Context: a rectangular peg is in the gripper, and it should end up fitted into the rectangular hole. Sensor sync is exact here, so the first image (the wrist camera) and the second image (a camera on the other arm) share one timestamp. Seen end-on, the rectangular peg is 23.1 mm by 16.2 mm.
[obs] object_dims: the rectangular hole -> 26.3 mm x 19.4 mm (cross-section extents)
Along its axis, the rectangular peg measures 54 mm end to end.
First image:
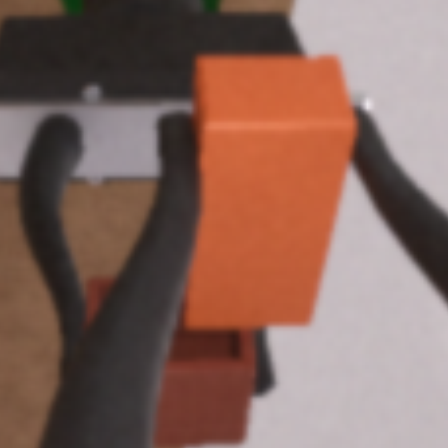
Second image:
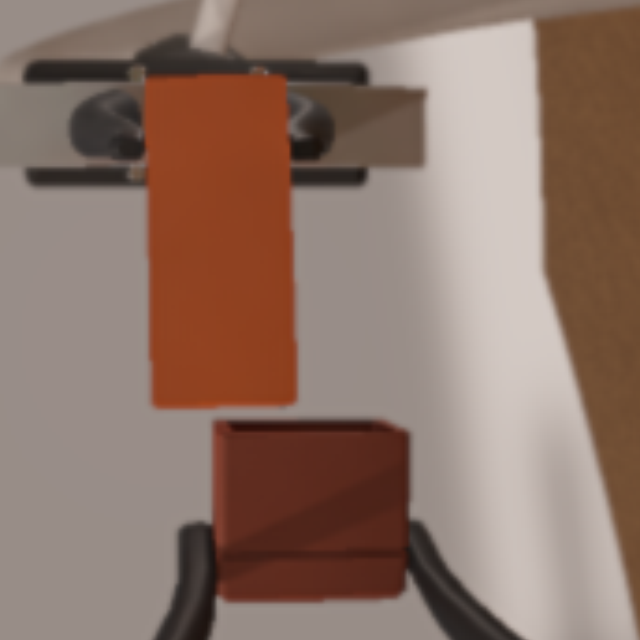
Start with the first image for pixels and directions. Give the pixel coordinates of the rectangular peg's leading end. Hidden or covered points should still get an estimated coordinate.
(244, 295)
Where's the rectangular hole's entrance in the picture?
(168, 321)
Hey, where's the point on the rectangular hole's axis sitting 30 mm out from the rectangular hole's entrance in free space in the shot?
(170, 209)
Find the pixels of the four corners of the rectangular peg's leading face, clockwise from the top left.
(186, 266), (295, 263), (304, 324), (190, 327)
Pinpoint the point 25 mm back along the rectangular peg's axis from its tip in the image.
(257, 210)
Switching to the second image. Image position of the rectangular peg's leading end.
(222, 408)
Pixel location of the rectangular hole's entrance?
(307, 425)
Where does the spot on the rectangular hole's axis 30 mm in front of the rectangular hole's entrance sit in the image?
(307, 246)
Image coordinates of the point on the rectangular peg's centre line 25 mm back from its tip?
(218, 256)
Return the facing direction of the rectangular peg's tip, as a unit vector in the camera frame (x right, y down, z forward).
[0.02, 1.00, -0.08]
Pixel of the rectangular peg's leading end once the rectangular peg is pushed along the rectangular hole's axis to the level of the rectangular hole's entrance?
(222, 427)
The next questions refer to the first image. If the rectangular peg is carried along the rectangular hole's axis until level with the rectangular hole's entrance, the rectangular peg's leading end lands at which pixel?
(243, 306)
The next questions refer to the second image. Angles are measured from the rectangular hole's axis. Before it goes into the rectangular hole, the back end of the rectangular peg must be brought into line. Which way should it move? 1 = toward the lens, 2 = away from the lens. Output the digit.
1
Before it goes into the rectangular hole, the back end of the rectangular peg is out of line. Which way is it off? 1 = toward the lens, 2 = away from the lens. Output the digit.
2
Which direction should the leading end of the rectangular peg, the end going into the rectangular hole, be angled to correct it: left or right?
left
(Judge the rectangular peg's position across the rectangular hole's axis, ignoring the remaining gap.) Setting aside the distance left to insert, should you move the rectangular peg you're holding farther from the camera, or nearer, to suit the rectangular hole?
Farther
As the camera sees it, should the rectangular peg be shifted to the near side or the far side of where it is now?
the far side
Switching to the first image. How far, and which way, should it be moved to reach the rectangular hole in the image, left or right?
14.0 mm left
